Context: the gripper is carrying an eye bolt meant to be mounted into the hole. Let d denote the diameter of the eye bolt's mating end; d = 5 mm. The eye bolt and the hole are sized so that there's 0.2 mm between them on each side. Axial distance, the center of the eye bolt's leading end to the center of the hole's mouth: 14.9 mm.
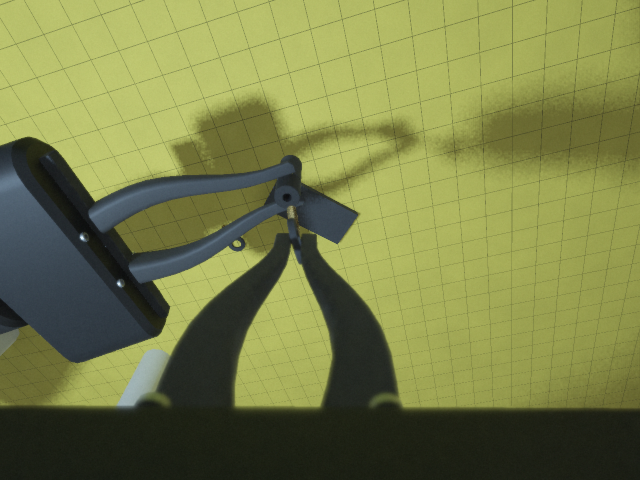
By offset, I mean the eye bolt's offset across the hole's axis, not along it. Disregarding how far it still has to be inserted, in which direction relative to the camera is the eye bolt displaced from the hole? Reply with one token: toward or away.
toward
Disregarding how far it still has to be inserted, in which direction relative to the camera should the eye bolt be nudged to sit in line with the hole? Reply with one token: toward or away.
away
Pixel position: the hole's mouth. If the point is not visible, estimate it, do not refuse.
(287, 197)
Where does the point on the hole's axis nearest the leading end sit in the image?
(285, 210)
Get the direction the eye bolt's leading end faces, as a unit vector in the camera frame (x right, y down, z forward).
[-0.14, -0.56, 0.81]
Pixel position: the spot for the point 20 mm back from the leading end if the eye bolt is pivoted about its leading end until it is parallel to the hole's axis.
(289, 230)
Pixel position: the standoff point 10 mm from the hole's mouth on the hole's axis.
(285, 206)
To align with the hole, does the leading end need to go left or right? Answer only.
left
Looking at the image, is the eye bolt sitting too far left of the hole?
No
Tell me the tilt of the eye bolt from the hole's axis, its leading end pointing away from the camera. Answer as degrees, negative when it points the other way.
1
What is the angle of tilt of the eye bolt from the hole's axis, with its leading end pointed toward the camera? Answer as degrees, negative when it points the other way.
-1
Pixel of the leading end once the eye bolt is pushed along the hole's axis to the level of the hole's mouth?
(292, 196)
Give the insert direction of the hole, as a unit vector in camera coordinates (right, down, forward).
[-0.02, -0.57, 0.82]
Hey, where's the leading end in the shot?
(291, 209)
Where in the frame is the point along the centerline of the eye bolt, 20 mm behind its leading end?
(294, 229)
